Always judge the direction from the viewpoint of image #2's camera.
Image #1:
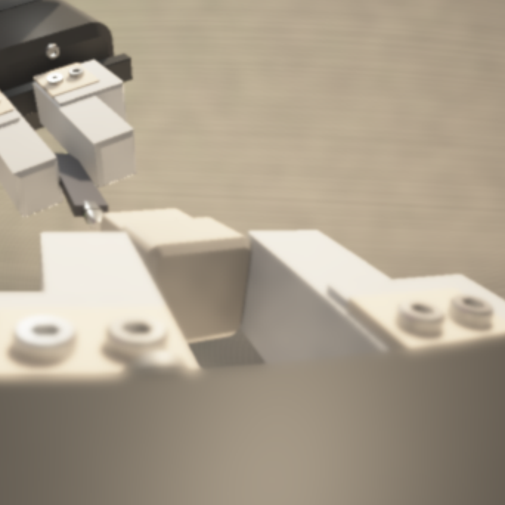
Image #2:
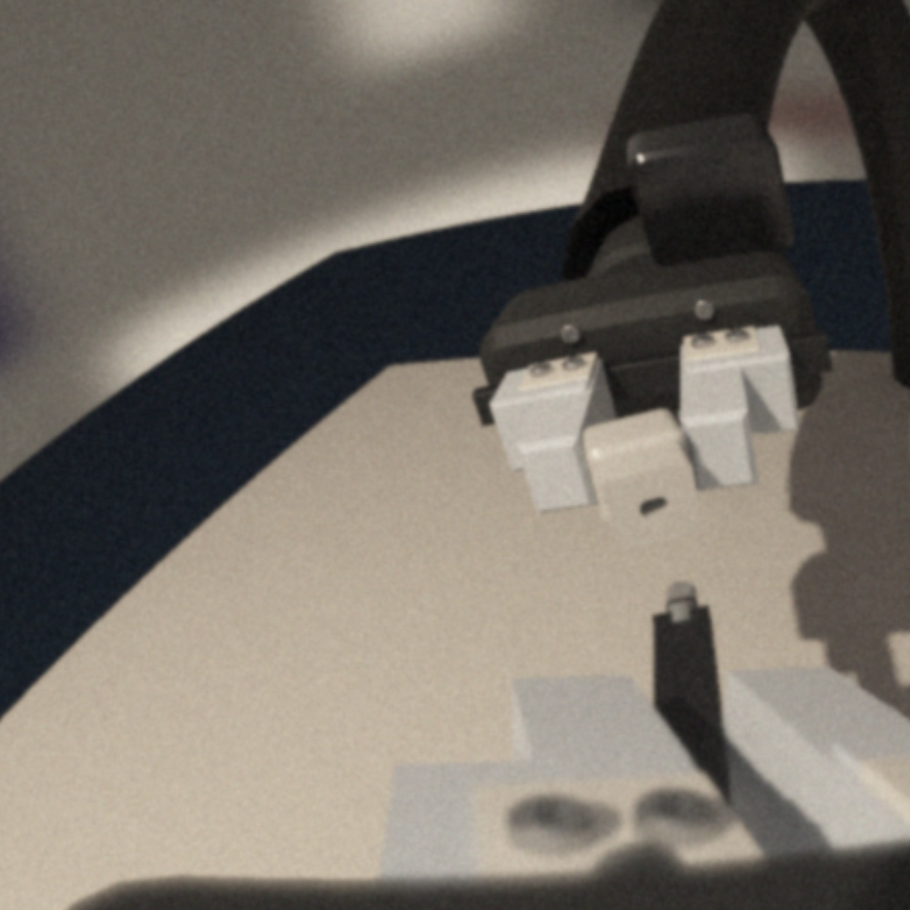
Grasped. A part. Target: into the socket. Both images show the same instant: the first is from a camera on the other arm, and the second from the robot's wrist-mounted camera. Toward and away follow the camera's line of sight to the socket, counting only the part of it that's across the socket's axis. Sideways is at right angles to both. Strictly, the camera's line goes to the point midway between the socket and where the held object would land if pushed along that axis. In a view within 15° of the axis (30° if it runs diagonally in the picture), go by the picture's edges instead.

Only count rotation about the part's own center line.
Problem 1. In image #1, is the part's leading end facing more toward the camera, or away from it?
toward
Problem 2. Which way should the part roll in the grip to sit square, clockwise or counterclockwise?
clockwise
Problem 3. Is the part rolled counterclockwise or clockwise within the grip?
counterclockwise
